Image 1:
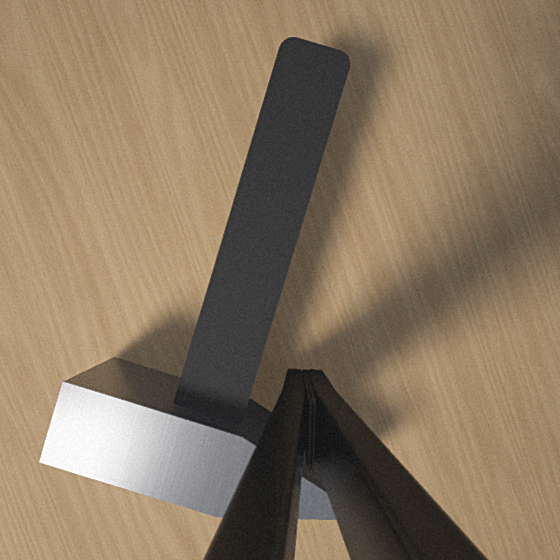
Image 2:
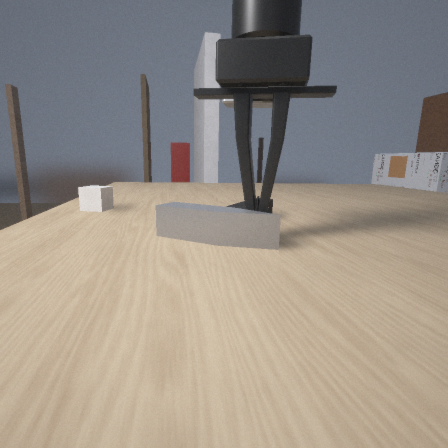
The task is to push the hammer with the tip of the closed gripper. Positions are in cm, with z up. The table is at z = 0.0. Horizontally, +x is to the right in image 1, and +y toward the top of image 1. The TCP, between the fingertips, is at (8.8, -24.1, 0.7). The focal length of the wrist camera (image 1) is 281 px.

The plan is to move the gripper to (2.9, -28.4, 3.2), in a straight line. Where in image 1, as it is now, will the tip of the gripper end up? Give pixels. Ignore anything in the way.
(141, 545)

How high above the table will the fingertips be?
3.2 cm

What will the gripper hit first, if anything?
The hammer

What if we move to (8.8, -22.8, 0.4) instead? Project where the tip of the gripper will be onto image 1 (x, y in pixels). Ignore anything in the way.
(303, 362)

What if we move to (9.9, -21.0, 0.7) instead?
(329, 323)
